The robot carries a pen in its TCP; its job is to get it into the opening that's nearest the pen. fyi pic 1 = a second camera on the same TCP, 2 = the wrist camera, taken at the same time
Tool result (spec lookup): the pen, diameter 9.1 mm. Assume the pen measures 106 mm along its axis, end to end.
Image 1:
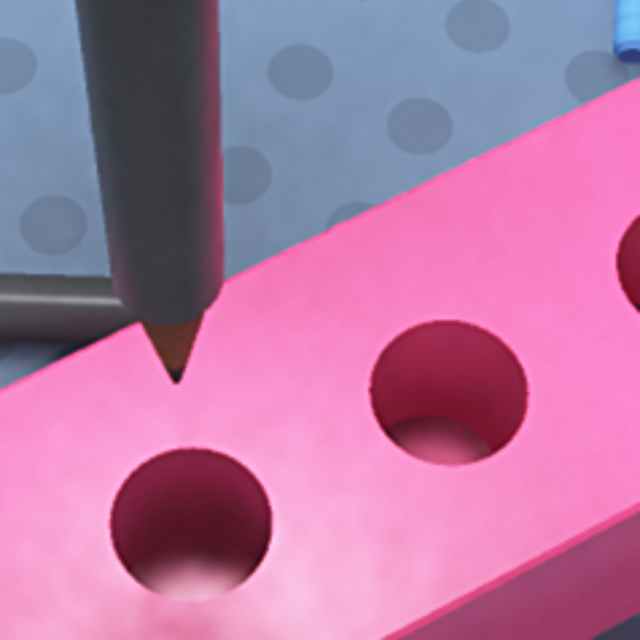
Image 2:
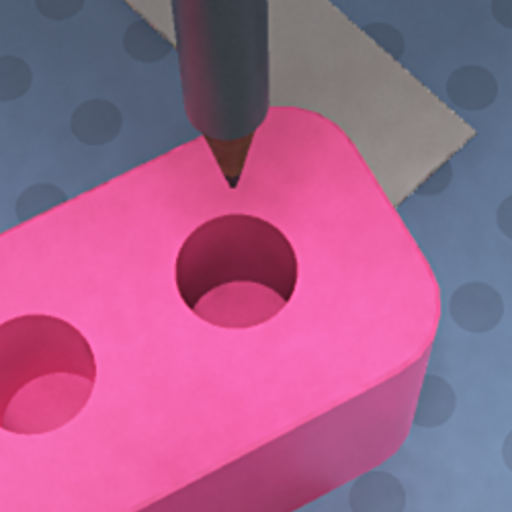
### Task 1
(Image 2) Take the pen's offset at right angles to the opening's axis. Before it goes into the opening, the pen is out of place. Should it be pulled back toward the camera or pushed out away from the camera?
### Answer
Pushed out
